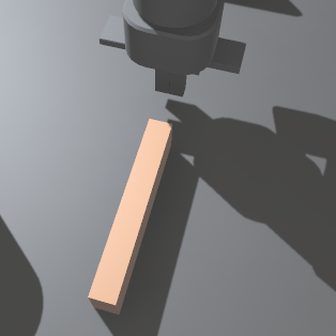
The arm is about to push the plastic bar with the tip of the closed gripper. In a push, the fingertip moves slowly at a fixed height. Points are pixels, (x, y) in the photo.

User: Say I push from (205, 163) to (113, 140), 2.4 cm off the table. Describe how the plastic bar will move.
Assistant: It slides, and turns counterclockwise by about 35° (seen from above).
